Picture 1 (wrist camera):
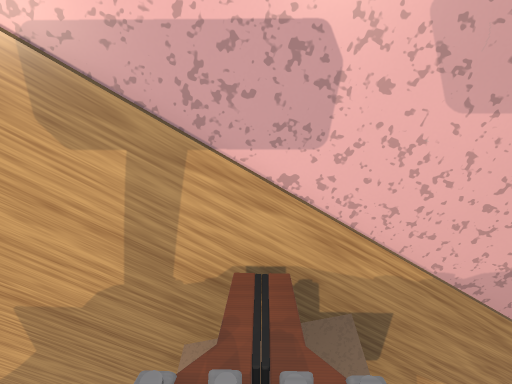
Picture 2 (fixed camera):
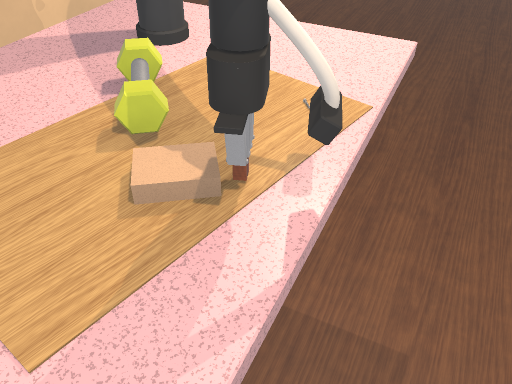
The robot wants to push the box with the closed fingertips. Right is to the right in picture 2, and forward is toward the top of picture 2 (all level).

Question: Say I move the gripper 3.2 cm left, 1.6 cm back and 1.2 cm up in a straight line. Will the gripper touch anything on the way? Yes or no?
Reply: Yes
